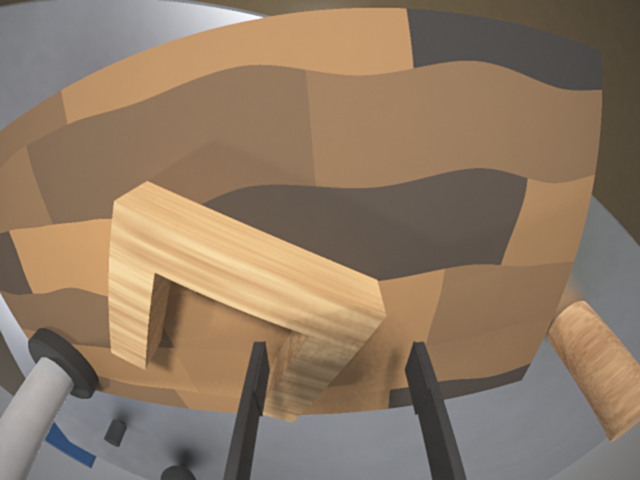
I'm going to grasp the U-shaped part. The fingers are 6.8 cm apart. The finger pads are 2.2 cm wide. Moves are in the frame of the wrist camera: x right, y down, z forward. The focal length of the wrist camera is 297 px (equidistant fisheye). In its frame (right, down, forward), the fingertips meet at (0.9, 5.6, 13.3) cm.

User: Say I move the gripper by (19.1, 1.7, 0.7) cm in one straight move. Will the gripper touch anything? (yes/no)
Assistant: yes
